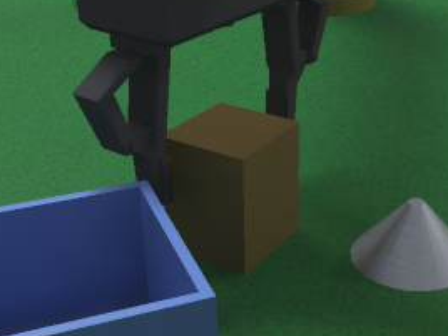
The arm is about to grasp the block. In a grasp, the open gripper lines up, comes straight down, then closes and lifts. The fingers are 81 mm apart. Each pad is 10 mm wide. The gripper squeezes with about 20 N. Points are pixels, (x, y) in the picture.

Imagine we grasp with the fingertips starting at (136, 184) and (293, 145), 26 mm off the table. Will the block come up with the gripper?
No
